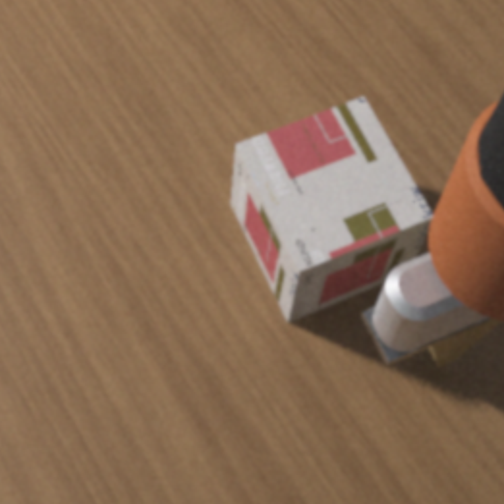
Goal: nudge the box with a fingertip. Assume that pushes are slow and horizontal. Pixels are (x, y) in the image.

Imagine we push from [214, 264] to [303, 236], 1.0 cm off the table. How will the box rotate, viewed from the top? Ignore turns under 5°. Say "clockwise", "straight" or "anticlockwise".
straight
